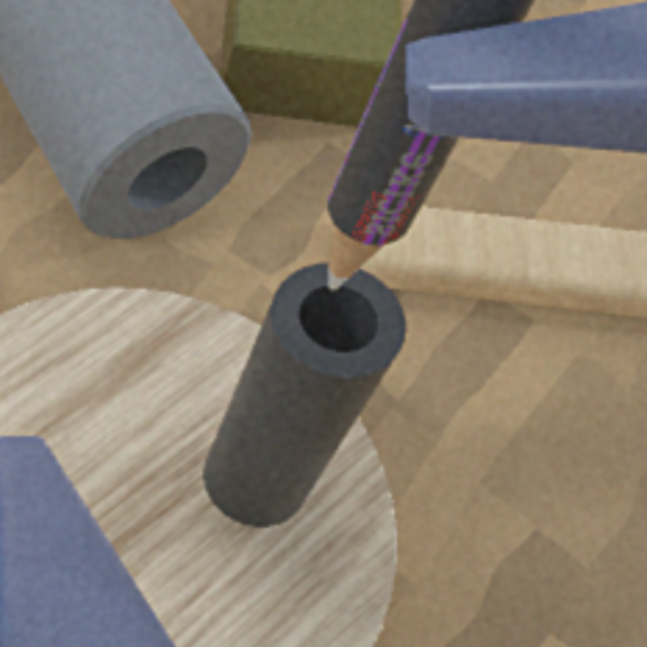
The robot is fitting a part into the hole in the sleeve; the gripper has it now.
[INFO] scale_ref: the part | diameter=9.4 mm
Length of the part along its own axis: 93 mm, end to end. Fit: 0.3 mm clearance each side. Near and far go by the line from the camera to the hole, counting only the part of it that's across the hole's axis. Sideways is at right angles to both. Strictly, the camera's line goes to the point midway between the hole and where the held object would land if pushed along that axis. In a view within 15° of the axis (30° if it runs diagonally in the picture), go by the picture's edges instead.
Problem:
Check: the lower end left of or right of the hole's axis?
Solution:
Left
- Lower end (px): x=332, y=286
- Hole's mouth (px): x=338, y=318
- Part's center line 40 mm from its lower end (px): x=453, y=40
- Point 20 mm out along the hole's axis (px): x=388, y=221
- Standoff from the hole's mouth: 7 mm
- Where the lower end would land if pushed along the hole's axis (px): x=317, y=317
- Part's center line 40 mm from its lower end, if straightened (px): x=453, y=40
